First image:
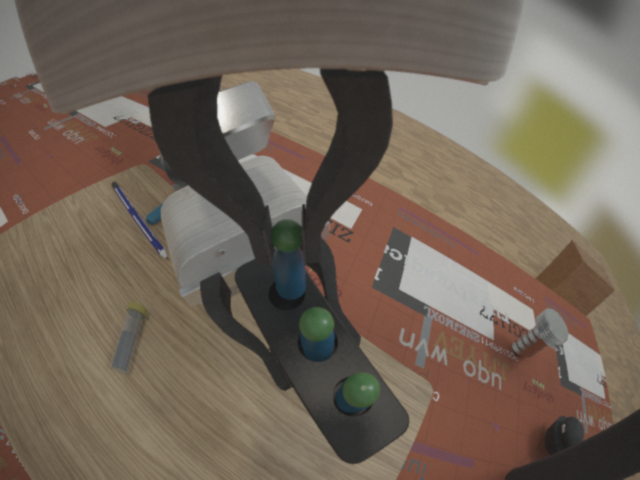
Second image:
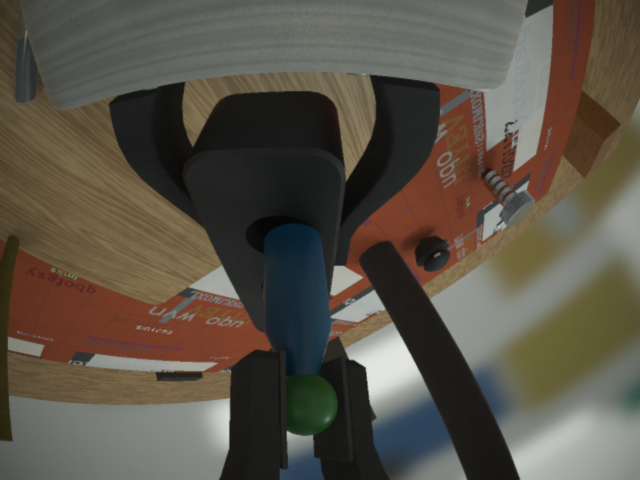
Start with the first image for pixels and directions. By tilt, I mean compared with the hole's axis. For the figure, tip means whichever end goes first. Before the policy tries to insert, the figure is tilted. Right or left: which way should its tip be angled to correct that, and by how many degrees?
Right, 4 degrees
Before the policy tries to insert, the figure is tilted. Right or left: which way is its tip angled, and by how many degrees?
Left, 4 degrees
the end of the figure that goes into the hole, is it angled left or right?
left
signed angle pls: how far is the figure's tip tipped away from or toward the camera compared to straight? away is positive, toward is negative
-3°
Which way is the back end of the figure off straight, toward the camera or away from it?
Away from the camera, by 3°.
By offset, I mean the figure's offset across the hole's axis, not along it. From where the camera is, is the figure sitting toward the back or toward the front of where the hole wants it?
back
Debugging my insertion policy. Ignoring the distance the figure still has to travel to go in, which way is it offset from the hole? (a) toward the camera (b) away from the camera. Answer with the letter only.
b
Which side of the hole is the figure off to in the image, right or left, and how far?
Right, 2.7 mm
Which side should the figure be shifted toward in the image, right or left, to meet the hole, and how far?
Left, 2.7 mm
